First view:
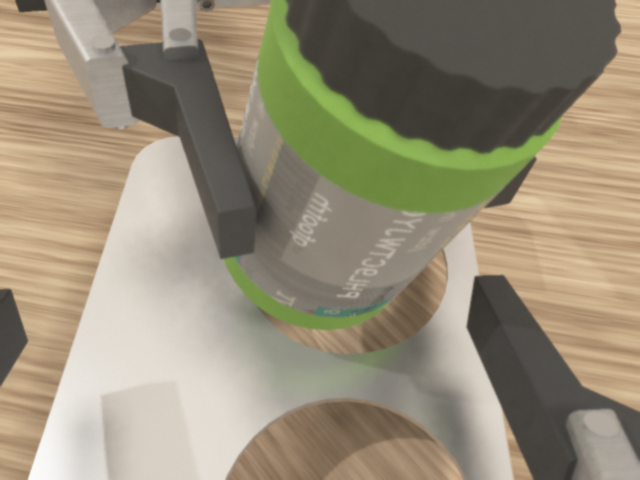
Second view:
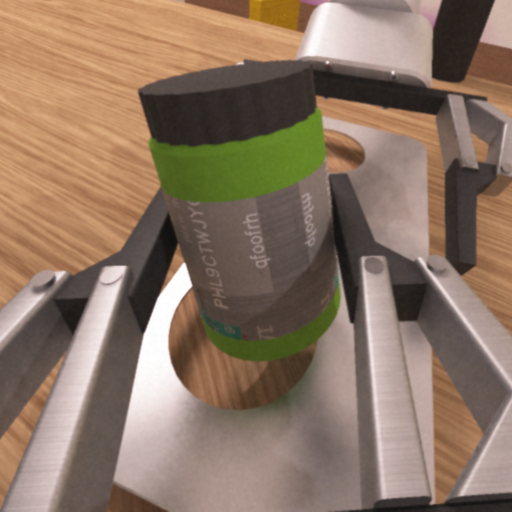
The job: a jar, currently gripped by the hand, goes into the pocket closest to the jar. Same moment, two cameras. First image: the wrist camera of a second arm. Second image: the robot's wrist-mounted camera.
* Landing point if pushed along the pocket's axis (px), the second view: [270, 322]
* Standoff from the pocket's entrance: 14.1 mm
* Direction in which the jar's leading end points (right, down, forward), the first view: [-0.27, 0.47, 0.84]
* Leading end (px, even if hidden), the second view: [273, 301]
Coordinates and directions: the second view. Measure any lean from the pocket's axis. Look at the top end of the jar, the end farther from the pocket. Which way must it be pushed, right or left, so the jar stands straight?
Right
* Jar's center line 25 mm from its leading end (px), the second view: [261, 244]
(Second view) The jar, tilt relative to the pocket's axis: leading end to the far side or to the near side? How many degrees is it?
Near side, 13°
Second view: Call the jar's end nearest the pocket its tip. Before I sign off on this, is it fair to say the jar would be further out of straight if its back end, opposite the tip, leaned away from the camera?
Yes
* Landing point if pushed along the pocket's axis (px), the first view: [315, 272]
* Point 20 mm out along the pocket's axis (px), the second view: [247, 291]
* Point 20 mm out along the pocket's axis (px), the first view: [348, 216]
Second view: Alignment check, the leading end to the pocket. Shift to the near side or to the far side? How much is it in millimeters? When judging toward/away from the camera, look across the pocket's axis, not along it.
Near side, 0.6 mm
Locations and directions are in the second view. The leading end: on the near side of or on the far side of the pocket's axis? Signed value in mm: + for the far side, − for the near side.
0.6
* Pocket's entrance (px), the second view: [245, 323]
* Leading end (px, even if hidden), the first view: [314, 241]
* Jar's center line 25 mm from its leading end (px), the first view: [343, 188]
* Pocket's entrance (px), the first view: [347, 262]
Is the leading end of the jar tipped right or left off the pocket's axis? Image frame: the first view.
Left
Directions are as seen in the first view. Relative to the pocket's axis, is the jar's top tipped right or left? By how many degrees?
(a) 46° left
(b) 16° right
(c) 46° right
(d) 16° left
b
